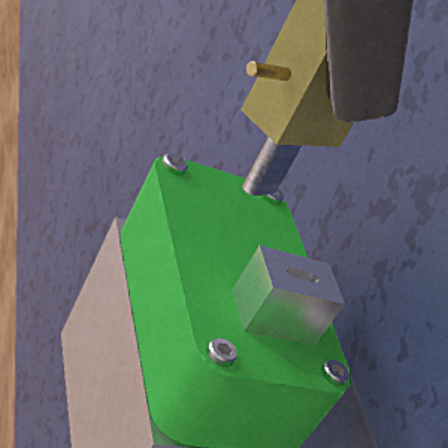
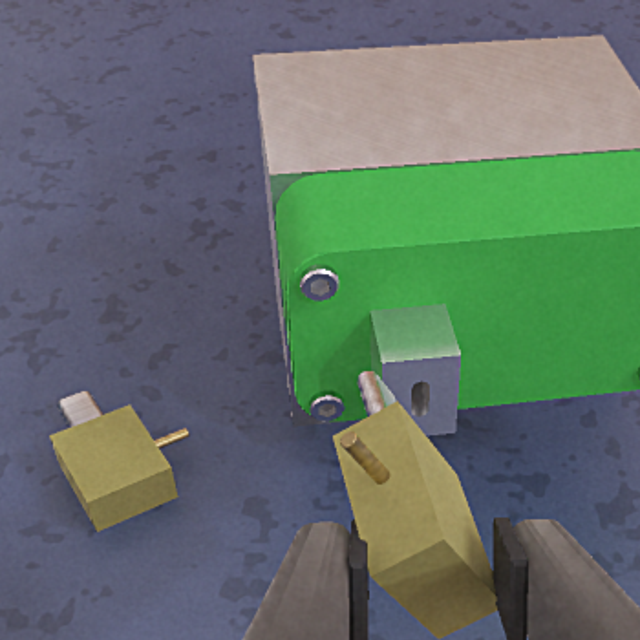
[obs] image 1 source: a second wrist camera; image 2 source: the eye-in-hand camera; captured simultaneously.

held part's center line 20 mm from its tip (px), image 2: x=412, y=501

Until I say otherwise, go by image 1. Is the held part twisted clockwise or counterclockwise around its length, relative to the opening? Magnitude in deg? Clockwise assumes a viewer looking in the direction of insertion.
counterclockwise, 28°

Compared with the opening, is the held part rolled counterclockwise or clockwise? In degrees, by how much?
counterclockwise, 28°
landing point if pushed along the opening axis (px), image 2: x=353, y=282
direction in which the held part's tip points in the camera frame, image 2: [-0.25, -0.72, 0.65]
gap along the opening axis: 23 mm
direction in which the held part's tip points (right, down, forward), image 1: [-0.50, 0.69, 0.52]
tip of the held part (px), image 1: x=258, y=190
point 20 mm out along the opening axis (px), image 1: x=350, y=204
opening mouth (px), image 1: x=302, y=274
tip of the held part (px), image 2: x=375, y=388
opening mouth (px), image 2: x=420, y=399

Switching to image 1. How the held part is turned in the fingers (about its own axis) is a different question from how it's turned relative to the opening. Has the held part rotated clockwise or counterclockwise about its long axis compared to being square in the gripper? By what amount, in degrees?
counterclockwise, 28°

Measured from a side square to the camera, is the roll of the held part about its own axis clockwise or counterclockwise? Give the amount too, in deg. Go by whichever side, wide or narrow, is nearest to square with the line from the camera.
clockwise, 33°
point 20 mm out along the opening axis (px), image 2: x=443, y=487

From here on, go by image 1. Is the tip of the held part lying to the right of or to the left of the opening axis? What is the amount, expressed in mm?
left, 16 mm

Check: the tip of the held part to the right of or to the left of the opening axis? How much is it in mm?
left, 16 mm
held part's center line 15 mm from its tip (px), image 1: x=299, y=116

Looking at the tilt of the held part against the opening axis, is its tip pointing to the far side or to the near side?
near side

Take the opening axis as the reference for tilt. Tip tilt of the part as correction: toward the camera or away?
As correction, the tip should be tilted 4° away from the camera.
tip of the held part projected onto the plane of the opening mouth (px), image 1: x=203, y=284

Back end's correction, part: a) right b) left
a

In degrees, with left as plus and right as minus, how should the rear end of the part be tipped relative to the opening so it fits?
-2°

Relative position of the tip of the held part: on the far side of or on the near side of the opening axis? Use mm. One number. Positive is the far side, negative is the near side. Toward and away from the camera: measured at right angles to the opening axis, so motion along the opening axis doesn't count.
-23

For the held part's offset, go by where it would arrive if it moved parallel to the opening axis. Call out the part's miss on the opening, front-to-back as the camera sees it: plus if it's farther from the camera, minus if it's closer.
-23 mm
